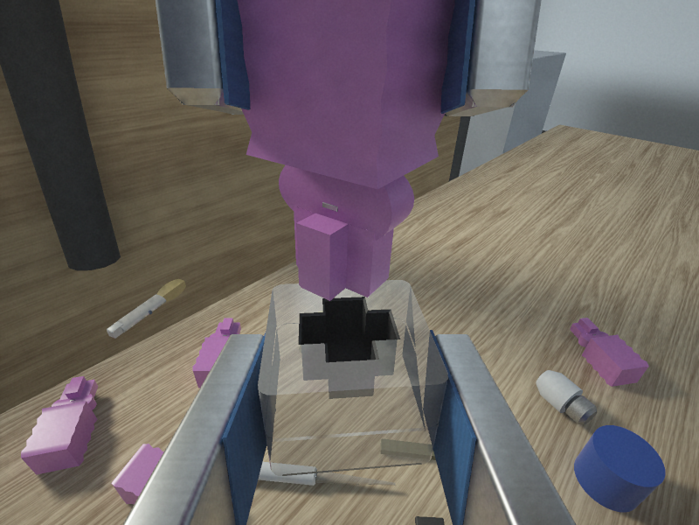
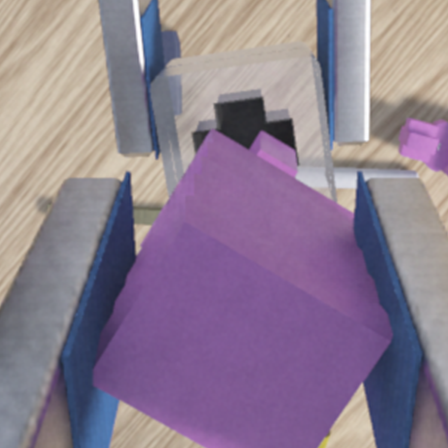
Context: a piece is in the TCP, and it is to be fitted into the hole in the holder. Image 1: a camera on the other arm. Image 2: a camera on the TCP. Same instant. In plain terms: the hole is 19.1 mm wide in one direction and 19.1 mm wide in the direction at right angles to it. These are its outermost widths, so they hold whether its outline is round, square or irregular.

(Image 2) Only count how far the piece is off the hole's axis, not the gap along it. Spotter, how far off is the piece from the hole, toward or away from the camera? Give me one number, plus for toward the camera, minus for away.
-2.2 mm

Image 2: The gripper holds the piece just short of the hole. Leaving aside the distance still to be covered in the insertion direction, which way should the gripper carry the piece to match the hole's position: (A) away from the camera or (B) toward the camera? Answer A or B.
B

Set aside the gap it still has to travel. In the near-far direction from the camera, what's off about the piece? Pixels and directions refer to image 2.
It's too far from the camera.

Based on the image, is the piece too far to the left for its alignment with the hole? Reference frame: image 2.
No

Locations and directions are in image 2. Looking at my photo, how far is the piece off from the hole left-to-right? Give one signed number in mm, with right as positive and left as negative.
+1.6 mm

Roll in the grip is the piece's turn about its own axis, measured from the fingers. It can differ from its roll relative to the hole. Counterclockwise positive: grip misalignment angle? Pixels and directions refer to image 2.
-31°

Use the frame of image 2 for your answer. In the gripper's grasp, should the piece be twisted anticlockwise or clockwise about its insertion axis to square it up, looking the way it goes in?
Anticlockwise
